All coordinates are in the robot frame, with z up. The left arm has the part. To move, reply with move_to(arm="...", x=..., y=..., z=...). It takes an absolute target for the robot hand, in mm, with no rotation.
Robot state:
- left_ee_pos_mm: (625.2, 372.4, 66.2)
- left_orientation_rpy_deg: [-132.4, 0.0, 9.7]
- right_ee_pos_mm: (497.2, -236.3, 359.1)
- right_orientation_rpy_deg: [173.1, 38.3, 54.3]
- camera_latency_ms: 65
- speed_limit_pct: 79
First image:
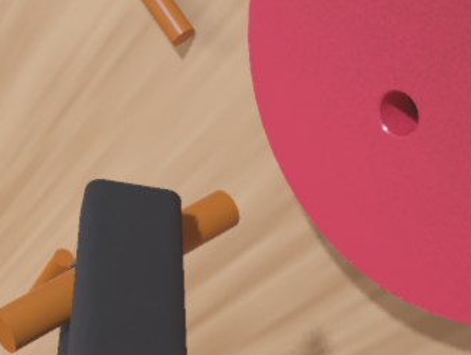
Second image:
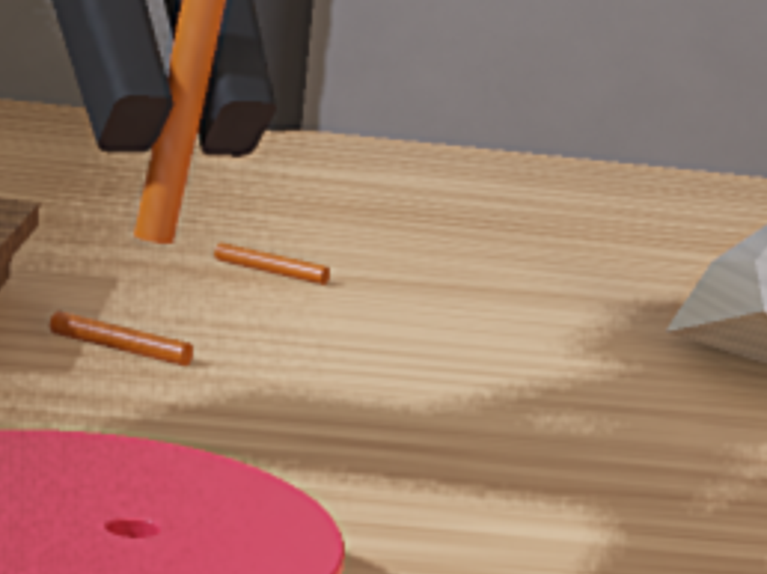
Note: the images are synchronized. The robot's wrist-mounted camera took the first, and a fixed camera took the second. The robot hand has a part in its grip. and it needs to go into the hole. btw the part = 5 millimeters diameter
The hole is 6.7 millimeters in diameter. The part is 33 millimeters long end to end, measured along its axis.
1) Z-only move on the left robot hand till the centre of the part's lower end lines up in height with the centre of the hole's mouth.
move_to(arm="left", x=625.2, y=372.4, z=29.0)

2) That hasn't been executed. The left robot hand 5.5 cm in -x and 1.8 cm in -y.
move_to(arm="left", x=570.2, y=354.4, z=66.2)
